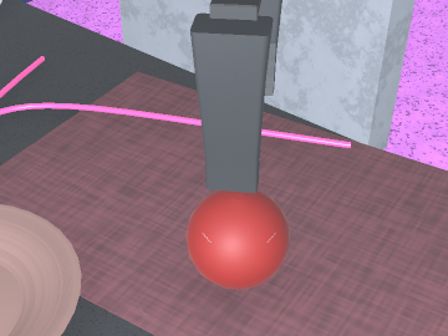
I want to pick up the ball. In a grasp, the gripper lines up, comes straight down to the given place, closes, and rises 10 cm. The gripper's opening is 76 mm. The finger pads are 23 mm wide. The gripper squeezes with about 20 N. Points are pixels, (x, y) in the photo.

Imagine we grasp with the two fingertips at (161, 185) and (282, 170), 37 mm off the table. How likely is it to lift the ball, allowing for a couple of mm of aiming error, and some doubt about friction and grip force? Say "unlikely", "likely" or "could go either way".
unlikely
